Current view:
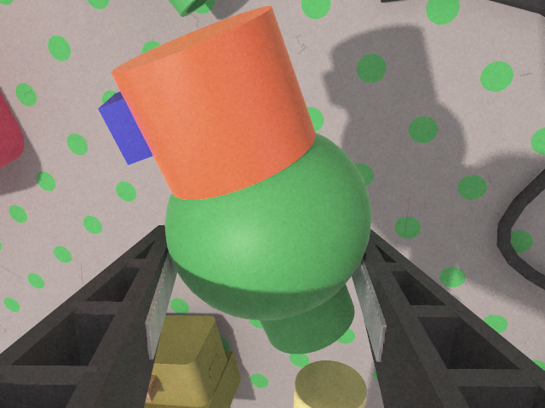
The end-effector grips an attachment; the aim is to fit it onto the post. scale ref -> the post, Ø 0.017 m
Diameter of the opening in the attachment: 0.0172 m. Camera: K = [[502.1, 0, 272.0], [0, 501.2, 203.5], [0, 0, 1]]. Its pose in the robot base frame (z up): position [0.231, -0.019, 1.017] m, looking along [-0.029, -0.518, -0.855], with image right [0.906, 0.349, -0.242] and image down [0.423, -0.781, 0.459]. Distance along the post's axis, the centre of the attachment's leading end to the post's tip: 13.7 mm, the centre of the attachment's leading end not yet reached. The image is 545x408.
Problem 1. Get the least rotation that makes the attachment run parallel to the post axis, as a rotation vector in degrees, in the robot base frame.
[-5, -3, -21]

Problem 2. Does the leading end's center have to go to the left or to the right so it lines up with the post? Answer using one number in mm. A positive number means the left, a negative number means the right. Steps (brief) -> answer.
Leading end at (310, 320), post at (330, 385)
Gap along the axis ≈ 13.7 mm
Pushed straight on, it lands at (307, 364)
Its miss has a component of 25.2 px to the left
Scale that way ≈ 4.14 px/mm
Offset = 25.2 / 4.14 = 6.1 mm
Answer: -6.1

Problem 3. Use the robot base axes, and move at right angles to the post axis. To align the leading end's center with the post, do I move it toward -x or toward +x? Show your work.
Move to the right ≈ 6.1 mm, along [0.94, 0.34, -0.09]
Move away from the viewer ≈ -5.9 mm, along [-0.07, -0.09, -0.99]
x: 6.1 × 0.94 + -5.9 × -0.07 = 6.1 mm
Answer: +x

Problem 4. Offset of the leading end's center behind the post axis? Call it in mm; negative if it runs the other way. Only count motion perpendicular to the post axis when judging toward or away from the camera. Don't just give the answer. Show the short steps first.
Leading end at (310, 320), post at (330, 385)
Gap along the axis ≈ 13.7 mm
Pushed straight on, it lands at (307, 364)
Its miss has a component of 17.6 px away from the viewer
Scale that way ≈ 2.97 px/mm
Offset = 17.6 / 2.97 = 5.9 mm
Answer: 5.9

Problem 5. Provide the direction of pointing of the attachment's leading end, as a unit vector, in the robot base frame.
[0.66, -0.75, -0.05]

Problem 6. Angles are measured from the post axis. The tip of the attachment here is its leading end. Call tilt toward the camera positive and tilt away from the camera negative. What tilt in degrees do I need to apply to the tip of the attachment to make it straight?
+4°

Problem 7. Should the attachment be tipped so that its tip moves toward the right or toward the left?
Its tip should move toward the left.

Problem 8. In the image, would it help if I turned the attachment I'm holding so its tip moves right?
No
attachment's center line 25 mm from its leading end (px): (274, 235)
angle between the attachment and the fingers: 90°
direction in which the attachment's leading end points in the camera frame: [0.35, 0.84, 0.41]
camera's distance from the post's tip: 12.8 cm
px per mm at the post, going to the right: 4.3
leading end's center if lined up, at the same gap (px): (335, 340)
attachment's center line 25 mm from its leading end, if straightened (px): (317, 228)
